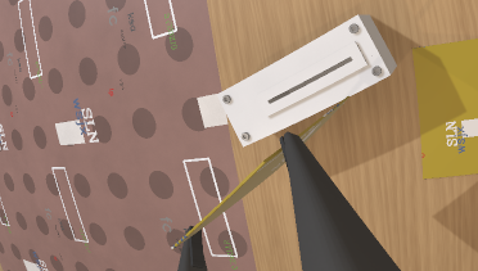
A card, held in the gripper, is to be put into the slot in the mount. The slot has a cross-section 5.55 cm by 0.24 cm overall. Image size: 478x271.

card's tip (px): (312, 134)
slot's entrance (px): (308, 81)
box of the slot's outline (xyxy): [267, 56, 352, 104]
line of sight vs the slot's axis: 19.7°
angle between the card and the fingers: 45.7°
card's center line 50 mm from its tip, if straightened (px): (272, 170)
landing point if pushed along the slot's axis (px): (328, 119)
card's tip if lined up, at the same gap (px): (289, 91)
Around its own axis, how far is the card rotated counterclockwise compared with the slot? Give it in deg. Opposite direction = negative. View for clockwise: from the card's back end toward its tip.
19.4
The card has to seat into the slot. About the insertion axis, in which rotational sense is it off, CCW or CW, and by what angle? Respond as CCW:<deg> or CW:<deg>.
CCW:19.4
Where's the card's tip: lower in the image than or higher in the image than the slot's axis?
lower
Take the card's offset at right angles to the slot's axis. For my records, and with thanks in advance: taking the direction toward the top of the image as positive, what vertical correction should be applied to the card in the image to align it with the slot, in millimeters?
+20.5 mm
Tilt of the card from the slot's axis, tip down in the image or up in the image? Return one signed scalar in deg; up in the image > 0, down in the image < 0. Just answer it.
1.3
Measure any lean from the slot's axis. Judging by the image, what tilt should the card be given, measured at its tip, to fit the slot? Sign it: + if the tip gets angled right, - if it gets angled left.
-3.0°
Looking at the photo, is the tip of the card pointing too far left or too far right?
It's pointing too far right.
